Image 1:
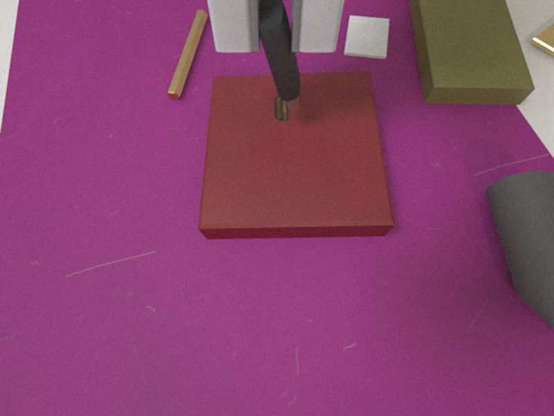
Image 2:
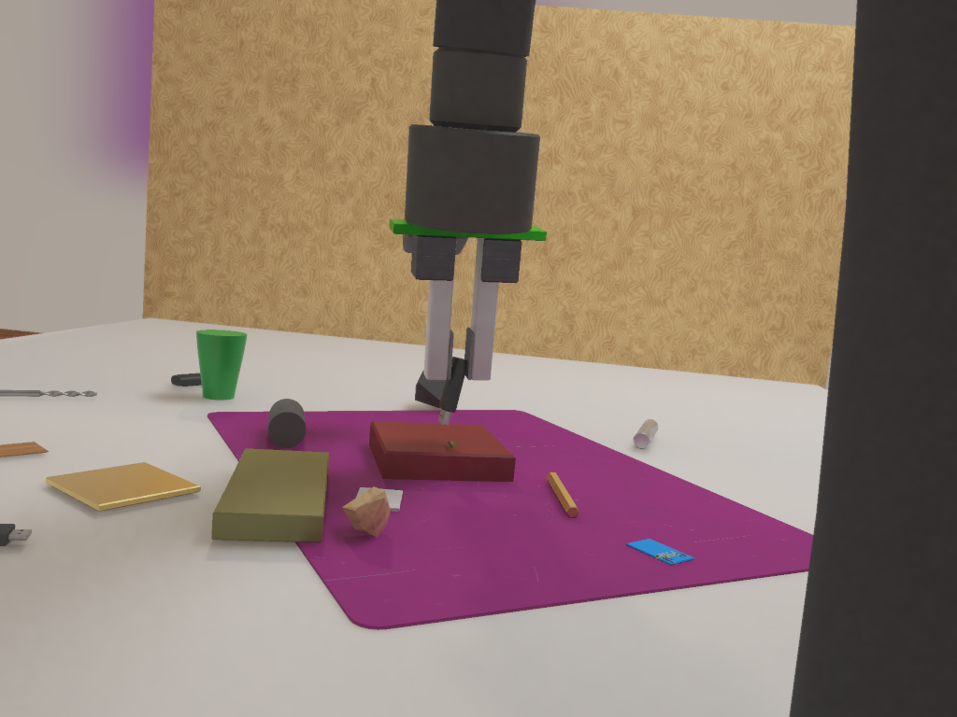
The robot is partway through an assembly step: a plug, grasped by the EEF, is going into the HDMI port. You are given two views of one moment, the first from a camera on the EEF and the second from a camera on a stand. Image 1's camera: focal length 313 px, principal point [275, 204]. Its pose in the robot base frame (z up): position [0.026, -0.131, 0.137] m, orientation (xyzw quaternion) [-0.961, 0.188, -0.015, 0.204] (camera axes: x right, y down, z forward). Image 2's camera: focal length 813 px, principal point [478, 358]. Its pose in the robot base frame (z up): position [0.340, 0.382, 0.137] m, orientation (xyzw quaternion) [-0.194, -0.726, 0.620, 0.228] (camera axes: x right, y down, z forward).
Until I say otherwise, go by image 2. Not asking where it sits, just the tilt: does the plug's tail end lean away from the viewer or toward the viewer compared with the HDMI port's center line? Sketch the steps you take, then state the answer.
If it were straight, the plug would be seen about 78° from end-on
It's seen about 83° from end-on
Its tail end leans 83 - 78 = 5° away from the viewer, so its lower end points toward the viewer
Final answer: Away
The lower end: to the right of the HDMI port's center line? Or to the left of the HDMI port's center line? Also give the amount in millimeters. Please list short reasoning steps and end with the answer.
Lower end at [443, 423], HDMI port at [452, 444]
Gap along the axis ≈ 12.1 mm
Pushed straight in, it lands at [441, 441]
Its miss has a component of 10.4 px to the left
Scale that way ≈ 1.58 px/mm
Offset = 10.4 / 1.58 = 6.6 mm
Final answer: Left, 6.6 mm
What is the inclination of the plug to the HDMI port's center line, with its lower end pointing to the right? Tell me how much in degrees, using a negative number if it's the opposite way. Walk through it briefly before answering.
Lower end at [443, 423]
30 mm back along its center line: [455, 377]
If it were straight, that would be at [447, 376]
The difference has a component of 7.7 px to the right
At about 1.59 px/mm, that's 7.7 / 1.59 = 4.8 mm
Its tail end leans asin(4.8 / 30) = 9° that way, so its lower end points to the left
Final answer: -9
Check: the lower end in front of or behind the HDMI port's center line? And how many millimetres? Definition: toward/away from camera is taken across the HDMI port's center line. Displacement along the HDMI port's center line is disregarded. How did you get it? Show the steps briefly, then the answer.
Image 2: lower end at [443, 423], HDMI port at [452, 444]
Image 1: lower end at [293, 98], HDMI port at [281, 107]
Let g be the gap along the axis, d the offset away from image 2's camera, and s the offset to the right in image 2
s ≈ -6.6 mm
In image 2 it looks 12.7 mm out along the axis: 0.97 g + 0.23 d = 12.7
In image 1 it looks 3.5 mm out along the axis: 0.65 g - 0.74 d + 0.18 s = 3.5
Solving: g = 12.1 mm, d = 4.3 mm
Final answer: Behind, 4.3 mm
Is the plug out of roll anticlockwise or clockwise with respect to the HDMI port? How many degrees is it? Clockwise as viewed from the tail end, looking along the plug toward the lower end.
0°
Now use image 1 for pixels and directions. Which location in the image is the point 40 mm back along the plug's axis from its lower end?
[271, 18]
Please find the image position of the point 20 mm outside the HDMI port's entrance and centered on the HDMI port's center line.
[279, 75]
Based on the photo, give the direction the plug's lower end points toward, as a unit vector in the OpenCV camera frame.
[0.22, 0.34, 0.91]
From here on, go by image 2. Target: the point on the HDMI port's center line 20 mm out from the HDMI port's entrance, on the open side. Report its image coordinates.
[454, 413]
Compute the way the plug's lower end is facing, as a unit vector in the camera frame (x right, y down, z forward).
[-0.25, 0.97, 0.04]
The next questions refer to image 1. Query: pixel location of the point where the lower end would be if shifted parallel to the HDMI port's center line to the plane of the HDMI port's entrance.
[293, 116]
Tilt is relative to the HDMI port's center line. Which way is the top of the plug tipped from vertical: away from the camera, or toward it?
toward
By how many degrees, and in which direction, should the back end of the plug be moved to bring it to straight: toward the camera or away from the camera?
3°, away from the camera
